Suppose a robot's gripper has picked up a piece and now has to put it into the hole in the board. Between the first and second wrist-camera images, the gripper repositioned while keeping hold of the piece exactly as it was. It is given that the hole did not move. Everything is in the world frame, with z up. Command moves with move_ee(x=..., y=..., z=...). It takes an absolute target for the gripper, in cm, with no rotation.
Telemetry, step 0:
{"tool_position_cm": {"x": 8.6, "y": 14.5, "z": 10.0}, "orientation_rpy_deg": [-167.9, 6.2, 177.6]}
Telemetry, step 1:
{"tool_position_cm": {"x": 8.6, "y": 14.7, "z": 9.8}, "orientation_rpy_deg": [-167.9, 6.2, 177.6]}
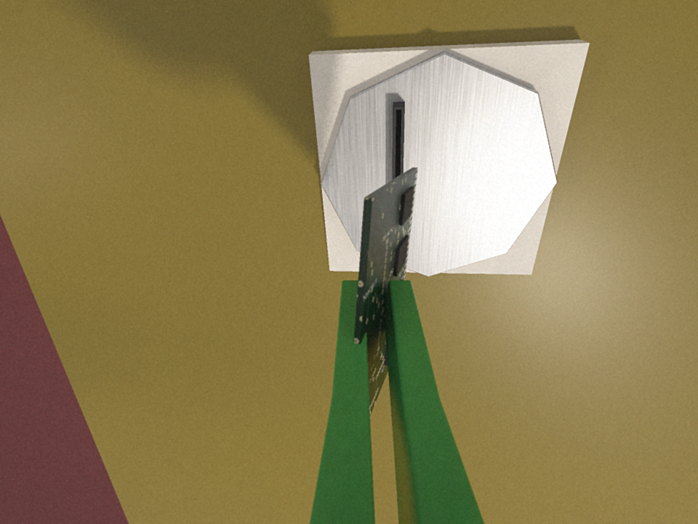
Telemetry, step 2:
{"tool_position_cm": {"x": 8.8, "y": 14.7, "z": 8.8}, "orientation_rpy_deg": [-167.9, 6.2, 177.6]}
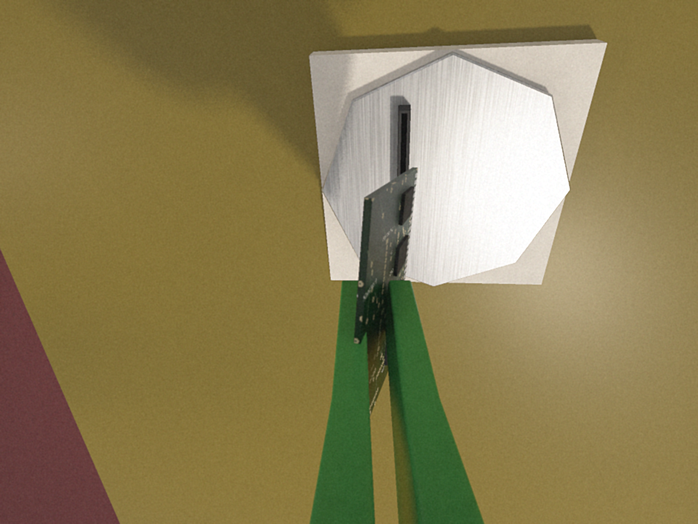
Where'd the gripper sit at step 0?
{"x": 8.6, "y": 14.5, "z": 10.0}

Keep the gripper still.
move_ee(x=8.8, y=14.7, z=8.8)

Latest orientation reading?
[-167.9, 6.2, 177.6]
